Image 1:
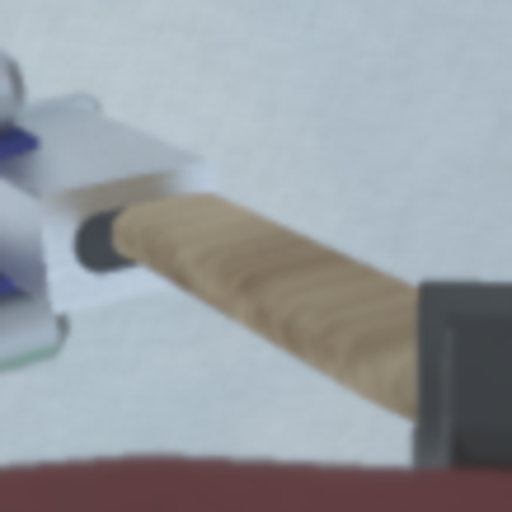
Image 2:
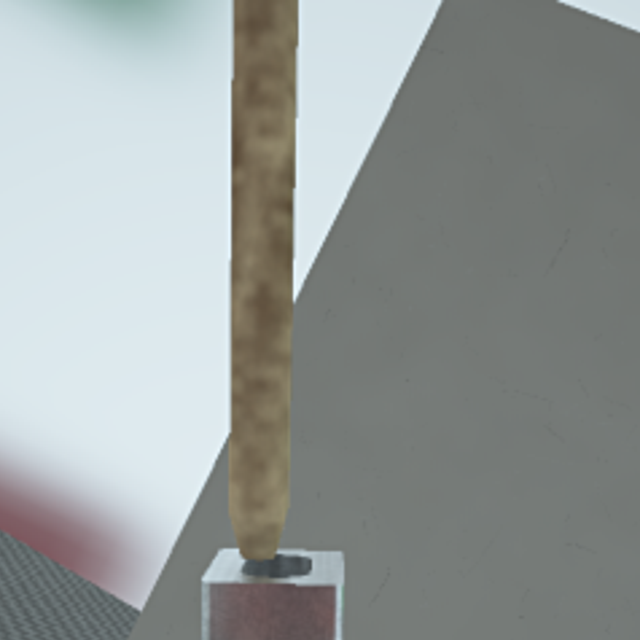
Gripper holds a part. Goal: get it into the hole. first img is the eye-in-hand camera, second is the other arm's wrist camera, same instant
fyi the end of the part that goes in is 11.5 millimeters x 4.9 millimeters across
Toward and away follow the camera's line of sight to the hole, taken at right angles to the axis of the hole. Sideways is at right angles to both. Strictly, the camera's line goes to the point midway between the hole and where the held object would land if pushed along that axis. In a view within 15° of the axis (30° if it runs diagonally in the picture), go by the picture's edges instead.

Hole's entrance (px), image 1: [135, 236]
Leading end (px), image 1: [154, 216]
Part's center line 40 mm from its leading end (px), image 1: [348, 318]
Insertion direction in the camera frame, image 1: [-0.40, -0.08, 0.91]
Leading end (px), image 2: [259, 553]
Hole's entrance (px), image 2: [277, 565]
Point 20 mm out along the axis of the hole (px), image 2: [281, 326]
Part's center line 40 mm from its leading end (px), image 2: [265, 61]
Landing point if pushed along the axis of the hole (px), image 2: [259, 561]
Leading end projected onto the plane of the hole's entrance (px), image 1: [151, 214]
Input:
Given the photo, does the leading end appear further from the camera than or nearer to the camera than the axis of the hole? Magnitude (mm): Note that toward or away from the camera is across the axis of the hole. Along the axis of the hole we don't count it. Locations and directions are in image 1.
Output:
0 mm
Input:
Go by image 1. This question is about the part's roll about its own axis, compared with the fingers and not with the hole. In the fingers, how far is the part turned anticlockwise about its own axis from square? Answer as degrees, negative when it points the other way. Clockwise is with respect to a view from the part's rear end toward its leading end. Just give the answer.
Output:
1
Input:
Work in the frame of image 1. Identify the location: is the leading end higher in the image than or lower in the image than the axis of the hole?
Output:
Higher
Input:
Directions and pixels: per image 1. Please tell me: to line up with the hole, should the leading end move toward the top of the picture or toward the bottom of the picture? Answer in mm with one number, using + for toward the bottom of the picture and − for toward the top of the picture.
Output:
2
